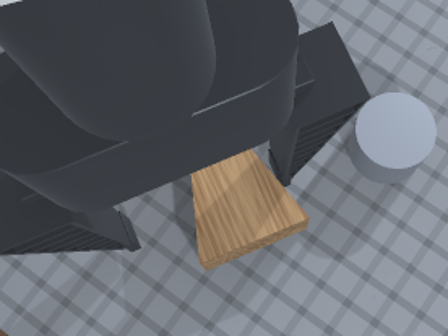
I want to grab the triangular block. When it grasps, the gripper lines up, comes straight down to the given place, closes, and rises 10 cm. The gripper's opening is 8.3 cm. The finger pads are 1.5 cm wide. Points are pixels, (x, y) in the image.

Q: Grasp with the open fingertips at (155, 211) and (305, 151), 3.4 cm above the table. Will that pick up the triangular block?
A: No.
